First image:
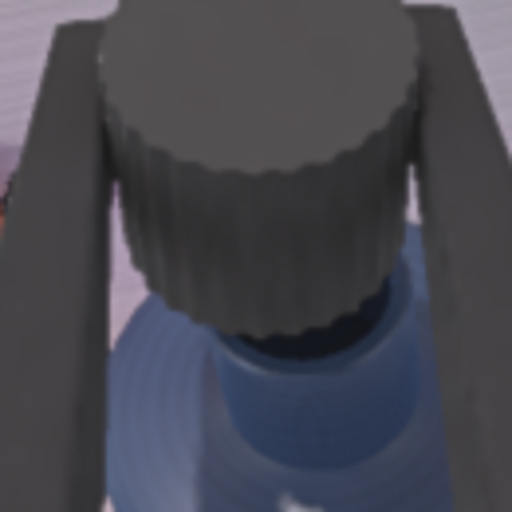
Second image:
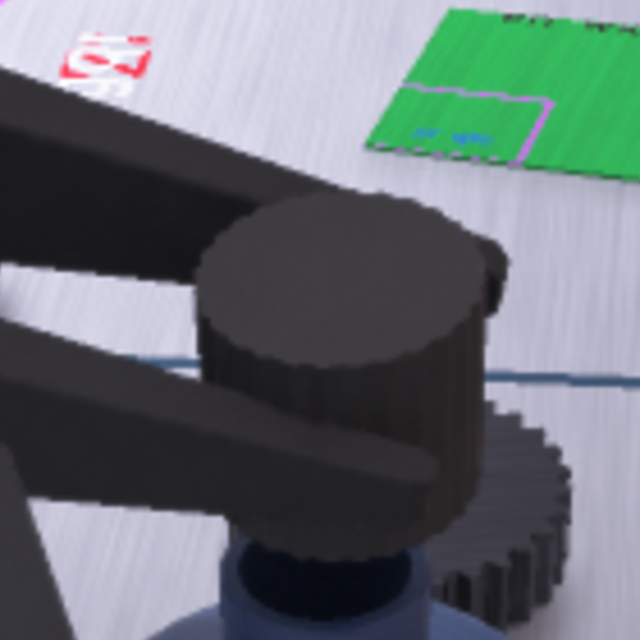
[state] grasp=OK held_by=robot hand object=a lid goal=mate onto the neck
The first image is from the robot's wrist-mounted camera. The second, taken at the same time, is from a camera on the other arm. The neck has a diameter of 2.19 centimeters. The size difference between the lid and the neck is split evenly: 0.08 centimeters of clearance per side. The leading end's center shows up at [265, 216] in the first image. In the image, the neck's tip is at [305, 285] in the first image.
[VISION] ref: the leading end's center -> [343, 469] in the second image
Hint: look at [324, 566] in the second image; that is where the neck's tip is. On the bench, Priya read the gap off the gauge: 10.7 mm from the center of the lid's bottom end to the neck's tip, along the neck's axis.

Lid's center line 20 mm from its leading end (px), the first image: [259, 81]
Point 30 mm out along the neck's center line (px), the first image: [271, 96]
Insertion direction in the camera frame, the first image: [0.09, 0.63, 0.77]
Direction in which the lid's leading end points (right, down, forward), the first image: [0.00, 0.64, 0.77]
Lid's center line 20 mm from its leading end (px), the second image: [339, 313]
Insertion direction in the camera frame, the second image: [0.12, 0.77, 0.62]
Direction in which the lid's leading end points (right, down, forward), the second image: [0.16, 0.71, 0.68]
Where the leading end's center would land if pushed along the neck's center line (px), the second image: [343, 552]
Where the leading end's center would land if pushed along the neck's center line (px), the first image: [277, 277]

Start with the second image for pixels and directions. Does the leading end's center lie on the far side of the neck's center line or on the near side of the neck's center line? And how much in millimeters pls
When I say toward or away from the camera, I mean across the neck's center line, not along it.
Far side, 2.4 mm

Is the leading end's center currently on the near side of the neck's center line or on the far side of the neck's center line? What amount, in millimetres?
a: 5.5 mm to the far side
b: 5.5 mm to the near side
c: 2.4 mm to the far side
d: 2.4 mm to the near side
c

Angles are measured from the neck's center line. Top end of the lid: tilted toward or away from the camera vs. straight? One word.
toward
